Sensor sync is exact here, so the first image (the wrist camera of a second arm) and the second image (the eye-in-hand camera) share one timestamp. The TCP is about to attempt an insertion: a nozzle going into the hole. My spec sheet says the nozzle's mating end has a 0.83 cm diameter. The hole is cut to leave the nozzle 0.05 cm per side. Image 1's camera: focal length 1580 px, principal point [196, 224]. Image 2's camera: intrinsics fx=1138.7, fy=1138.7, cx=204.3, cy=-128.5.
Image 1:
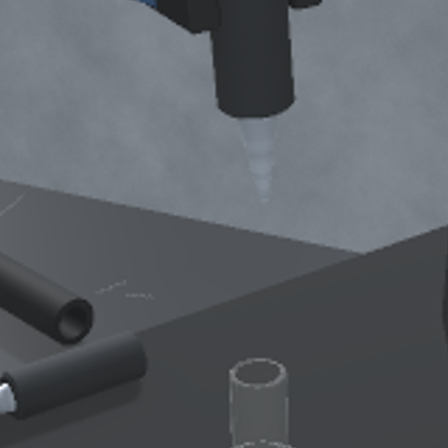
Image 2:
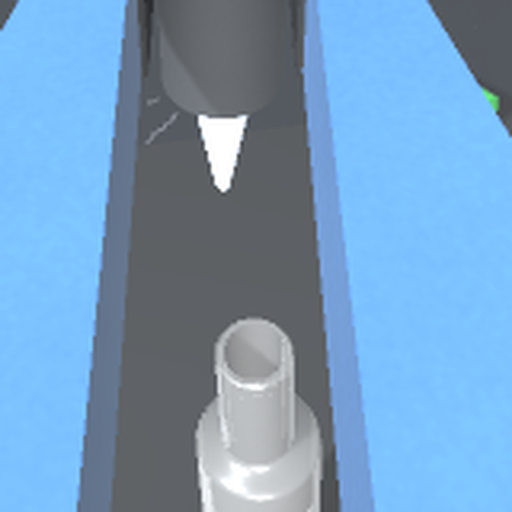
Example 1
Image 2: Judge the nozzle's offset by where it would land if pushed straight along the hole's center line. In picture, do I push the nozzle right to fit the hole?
Yes

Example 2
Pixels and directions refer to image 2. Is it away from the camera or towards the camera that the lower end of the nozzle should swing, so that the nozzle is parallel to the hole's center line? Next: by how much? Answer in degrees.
2° towards

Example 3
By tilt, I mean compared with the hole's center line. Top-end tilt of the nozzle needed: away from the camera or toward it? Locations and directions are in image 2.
The top end needs tilting 2° away from the camera.

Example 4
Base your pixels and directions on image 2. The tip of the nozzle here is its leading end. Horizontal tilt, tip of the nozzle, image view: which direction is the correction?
Right

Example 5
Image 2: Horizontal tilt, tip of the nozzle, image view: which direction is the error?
Left
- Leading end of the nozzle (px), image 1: [264, 200]
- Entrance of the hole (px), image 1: [257, 372]
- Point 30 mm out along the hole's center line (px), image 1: [253, 242]
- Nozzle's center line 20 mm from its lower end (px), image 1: [256, 105]
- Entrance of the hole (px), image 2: [254, 351]
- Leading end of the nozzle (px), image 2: [223, 185]
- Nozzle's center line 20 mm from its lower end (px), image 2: [222, 78]
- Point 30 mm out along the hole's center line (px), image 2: [247, 220]
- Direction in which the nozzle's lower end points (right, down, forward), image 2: [0.01, 0.82, 0.58]
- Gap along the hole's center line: 38.0 mm
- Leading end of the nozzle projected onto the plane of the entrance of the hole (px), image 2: [234, 355]
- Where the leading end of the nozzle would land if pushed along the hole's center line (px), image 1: [270, 367]

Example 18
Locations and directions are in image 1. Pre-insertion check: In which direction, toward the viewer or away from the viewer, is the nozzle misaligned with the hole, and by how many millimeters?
Away from the viewer, 1.9 mm
